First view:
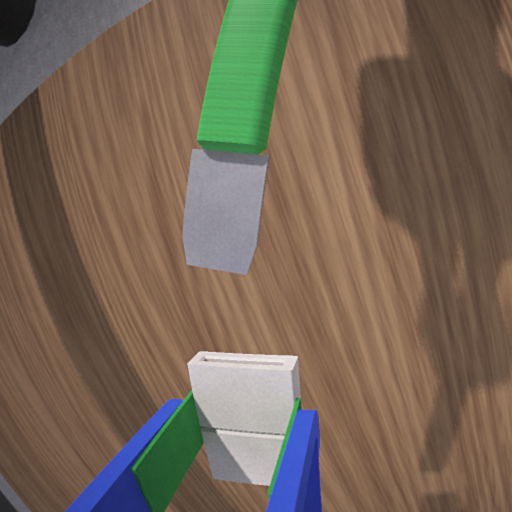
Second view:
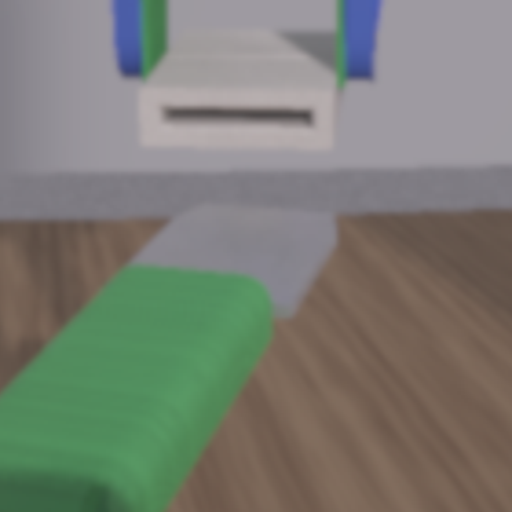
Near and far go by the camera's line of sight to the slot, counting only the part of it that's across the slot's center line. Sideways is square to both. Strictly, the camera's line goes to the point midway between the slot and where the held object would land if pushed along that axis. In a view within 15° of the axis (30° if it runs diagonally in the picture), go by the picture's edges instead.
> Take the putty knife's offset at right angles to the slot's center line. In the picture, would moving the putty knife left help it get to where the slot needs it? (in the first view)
No
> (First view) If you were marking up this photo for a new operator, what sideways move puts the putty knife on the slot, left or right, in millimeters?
Right, 4.6 mm
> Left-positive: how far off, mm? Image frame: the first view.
4.6 mm
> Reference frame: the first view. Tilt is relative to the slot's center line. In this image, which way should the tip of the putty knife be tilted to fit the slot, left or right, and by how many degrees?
Right, 8 degrees
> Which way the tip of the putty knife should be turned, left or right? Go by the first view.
It should be turned to the right.
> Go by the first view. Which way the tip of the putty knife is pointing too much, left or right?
It points too much to the left.
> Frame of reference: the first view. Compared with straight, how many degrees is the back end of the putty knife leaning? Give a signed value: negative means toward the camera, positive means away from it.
-4°
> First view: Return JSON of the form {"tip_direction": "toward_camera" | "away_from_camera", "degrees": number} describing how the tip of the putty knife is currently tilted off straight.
{"tip_direction": "away_from_camera", "degrees": 4}
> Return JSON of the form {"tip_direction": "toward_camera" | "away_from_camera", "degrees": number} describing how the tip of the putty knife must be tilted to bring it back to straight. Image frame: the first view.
{"tip_direction": "toward_camera", "degrees": 4}
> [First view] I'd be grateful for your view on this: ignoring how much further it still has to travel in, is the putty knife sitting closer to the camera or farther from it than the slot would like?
farther
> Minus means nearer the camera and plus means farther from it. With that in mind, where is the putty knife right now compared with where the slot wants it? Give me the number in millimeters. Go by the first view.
+8.2 mm
